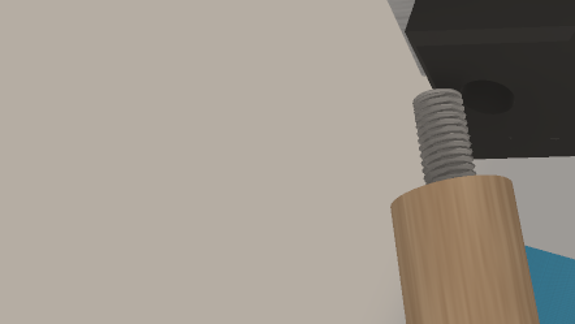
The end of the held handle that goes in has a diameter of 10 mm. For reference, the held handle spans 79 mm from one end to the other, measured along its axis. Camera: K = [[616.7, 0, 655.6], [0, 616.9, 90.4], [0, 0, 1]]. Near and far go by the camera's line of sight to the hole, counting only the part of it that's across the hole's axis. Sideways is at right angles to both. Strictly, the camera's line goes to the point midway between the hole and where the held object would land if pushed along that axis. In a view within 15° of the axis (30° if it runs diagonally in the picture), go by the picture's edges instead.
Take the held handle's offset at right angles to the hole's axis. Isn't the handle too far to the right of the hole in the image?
No
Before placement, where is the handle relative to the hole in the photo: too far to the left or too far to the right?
It's too far to the left.
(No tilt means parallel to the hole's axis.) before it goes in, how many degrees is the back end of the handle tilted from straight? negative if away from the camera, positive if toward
-11°
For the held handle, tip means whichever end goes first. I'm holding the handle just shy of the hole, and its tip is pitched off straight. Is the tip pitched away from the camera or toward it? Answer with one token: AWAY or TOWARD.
TOWARD
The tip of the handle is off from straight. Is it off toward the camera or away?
toward
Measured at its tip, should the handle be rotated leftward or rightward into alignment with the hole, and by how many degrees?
Rightward, 21°
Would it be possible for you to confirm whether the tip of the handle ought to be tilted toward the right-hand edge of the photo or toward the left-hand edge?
It ought to be tilted toward the right-hand edge.
